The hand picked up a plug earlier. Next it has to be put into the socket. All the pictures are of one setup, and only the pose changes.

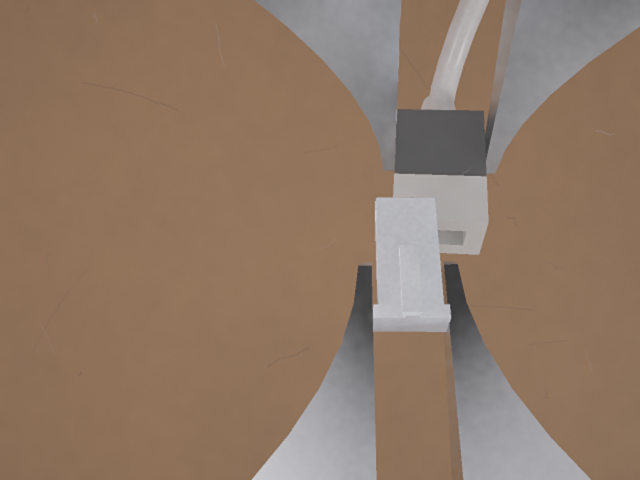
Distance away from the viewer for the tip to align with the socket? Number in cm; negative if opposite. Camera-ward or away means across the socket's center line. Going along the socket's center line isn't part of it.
1.10
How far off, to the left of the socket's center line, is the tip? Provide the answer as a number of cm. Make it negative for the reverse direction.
0.54
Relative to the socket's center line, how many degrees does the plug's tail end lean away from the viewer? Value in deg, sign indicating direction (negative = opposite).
0
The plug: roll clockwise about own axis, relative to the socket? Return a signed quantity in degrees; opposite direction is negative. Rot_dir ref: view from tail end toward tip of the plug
2

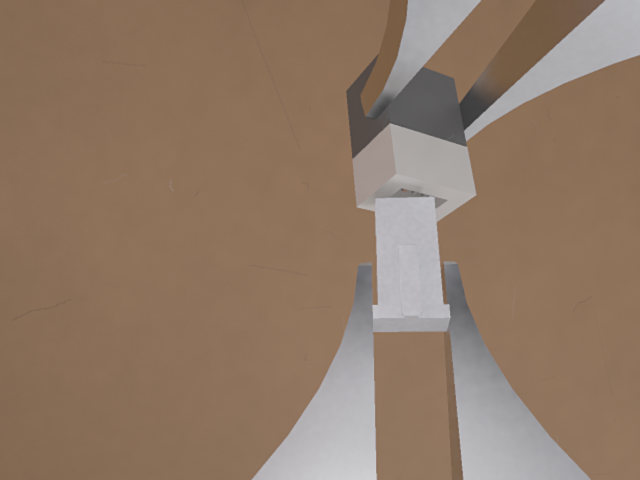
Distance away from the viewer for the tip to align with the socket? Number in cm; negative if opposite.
0.18
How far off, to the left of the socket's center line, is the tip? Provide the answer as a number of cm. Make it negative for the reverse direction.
0.20
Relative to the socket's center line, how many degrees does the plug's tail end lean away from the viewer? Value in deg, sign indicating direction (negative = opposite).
-5
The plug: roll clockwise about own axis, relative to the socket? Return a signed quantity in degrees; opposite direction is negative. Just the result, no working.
-33

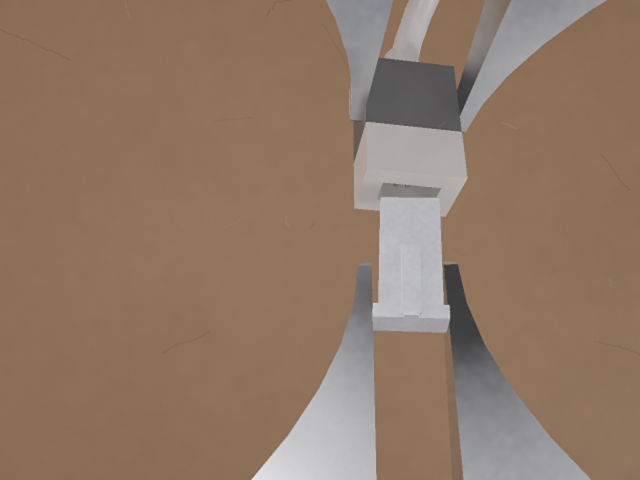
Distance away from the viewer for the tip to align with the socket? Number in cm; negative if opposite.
0.00
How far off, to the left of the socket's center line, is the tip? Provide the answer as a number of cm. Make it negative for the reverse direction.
0.00
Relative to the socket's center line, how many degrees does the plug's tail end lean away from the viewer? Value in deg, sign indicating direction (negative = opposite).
-1
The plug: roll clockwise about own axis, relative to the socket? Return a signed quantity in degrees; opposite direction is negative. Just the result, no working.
-12

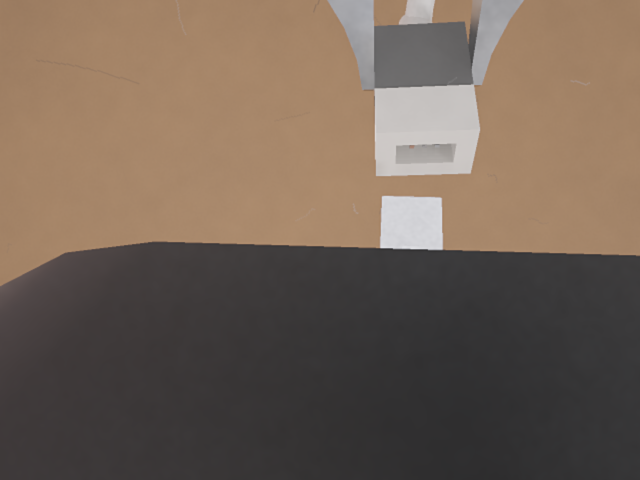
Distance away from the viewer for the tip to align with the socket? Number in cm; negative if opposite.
-0.23
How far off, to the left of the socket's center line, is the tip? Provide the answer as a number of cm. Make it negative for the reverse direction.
0.28
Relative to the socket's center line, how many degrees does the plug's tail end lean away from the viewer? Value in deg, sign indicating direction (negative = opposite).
1
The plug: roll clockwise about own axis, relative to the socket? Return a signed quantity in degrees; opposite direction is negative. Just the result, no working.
0

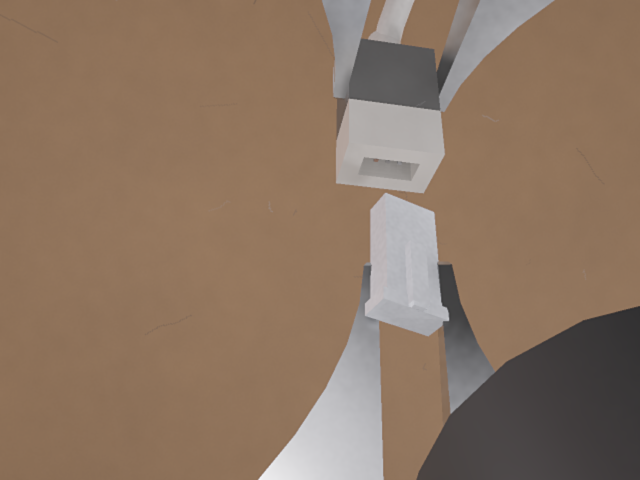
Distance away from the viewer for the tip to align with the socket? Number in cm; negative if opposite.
-0.09
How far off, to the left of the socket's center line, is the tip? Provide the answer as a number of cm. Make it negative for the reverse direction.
-0.19
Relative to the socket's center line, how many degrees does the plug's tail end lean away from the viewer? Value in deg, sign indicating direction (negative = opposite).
-9
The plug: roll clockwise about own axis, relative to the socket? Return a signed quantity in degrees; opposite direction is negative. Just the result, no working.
17
